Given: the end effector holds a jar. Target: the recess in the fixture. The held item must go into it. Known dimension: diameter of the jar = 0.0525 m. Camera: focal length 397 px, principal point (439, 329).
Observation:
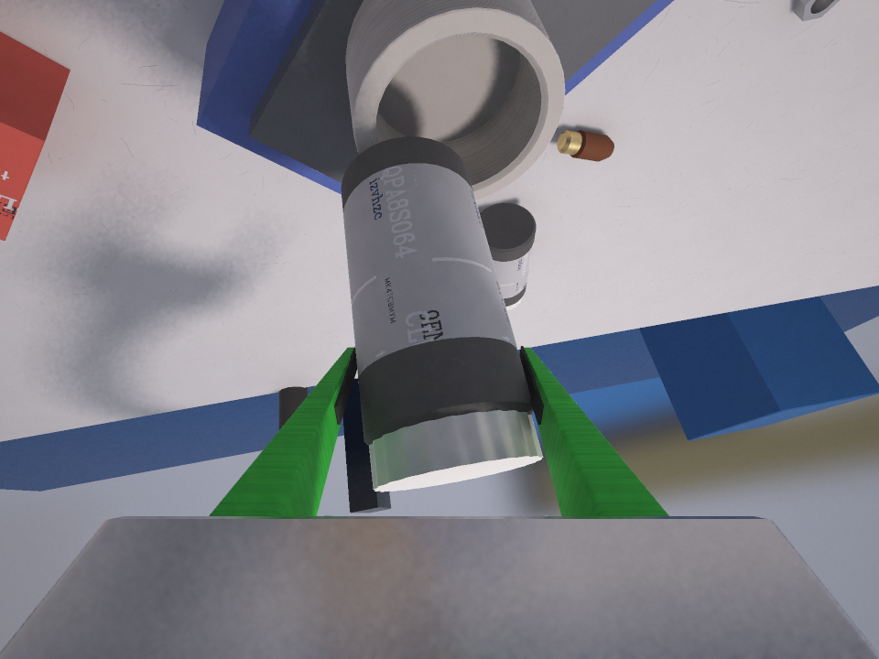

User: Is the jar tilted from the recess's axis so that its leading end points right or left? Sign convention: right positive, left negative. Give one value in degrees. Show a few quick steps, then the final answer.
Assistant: Leading end at (405, 188)
50 mm back along its center line: (424, 290)
If it were straight, that would be at (424, 290)
The difference has a component of 0.2 px left
At about 2.76 px/mm, that's 0.2 / 2.76 = 0.1 mm
Its tail end leans asin(0.1 / 50) = 0° that way
=> 0

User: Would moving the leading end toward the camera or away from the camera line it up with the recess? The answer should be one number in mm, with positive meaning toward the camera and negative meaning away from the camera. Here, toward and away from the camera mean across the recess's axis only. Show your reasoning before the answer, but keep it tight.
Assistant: Leading end at (405, 188), recess at (460, 130)
Gap along the axis ≈ 3.7 mm
Pushed straight in, it lands at (404, 181)
Its miss has a component of 35.0 px away from the camera
Scale that way ≈ 2.04 px/mm
Offset = 35.0 / 2.04 = 17.2 mm
=> 17.2

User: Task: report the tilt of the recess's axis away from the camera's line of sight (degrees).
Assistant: 40

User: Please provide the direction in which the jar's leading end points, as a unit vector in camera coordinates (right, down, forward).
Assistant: [-0.17, -0.89, 0.42]

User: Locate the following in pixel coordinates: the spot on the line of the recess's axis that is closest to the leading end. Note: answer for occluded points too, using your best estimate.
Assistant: (462, 137)
